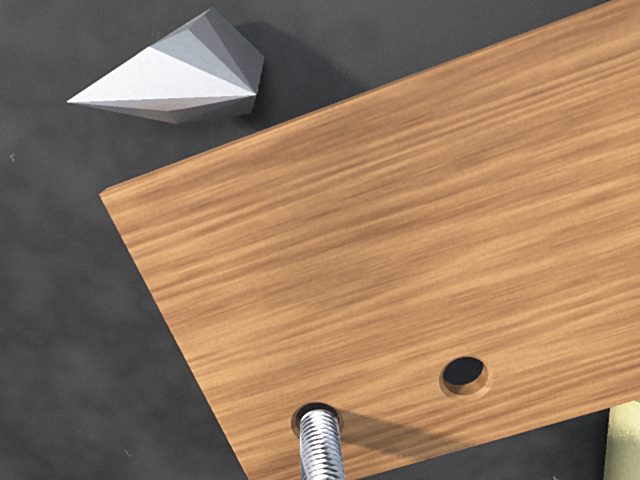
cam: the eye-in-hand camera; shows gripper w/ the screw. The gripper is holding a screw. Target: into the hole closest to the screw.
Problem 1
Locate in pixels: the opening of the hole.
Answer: (317, 423)

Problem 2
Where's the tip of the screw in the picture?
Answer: (318, 424)

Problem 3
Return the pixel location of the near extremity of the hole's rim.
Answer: (317, 405)

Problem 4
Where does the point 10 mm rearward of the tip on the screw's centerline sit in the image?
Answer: (321, 460)

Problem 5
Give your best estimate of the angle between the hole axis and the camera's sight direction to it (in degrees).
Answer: 39°

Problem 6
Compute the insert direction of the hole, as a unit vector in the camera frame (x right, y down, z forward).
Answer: [0.00, -0.36, 0.93]

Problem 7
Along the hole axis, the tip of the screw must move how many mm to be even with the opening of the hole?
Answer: 1.4 mm

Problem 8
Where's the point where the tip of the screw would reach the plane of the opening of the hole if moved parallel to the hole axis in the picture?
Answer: (318, 419)

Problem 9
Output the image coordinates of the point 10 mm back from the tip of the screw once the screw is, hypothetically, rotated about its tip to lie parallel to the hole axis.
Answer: (318, 460)

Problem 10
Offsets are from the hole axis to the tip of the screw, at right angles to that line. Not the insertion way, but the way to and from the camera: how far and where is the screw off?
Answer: 0.9 mm too close to the camera

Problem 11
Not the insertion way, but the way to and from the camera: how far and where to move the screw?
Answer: 0.9 mm farther from the camera

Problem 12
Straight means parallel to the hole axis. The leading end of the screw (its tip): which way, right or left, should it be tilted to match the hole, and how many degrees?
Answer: Right, 3°

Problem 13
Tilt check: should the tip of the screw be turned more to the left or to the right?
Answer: right
